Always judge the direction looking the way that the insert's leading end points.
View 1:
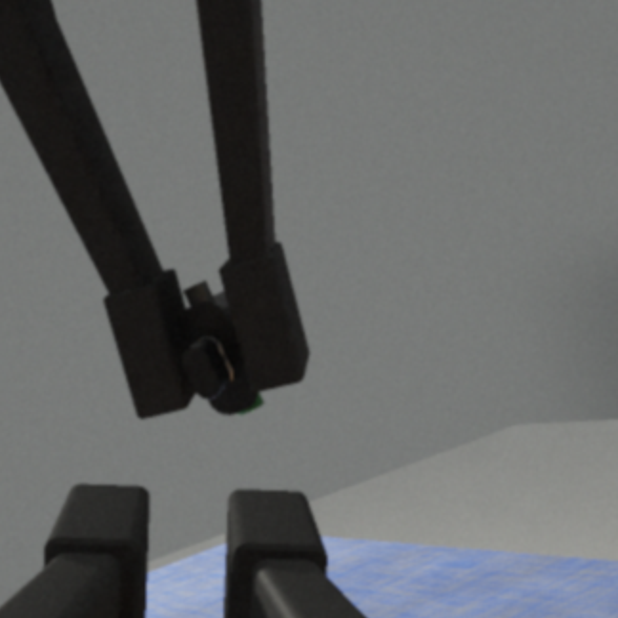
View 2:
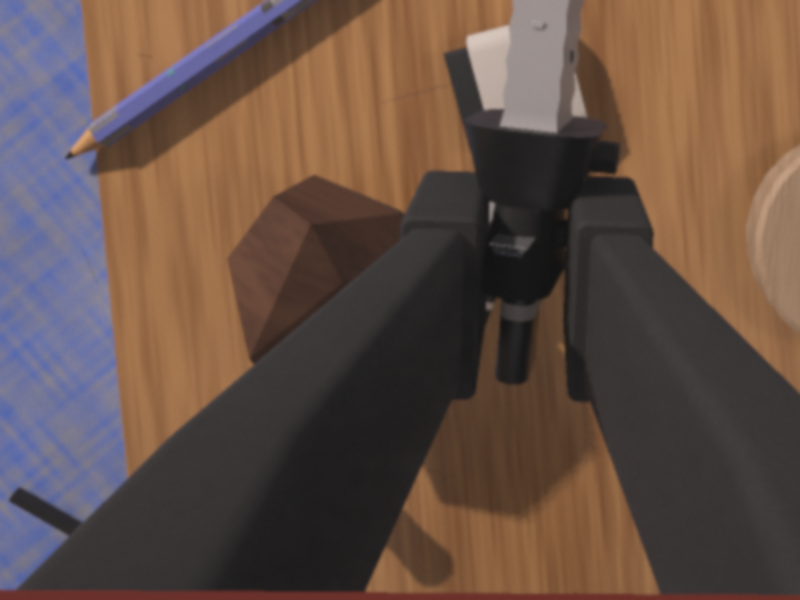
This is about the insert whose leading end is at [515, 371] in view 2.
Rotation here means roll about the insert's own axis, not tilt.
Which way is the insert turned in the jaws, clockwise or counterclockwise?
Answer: clockwise

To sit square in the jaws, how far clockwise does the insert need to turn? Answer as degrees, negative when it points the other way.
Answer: -10
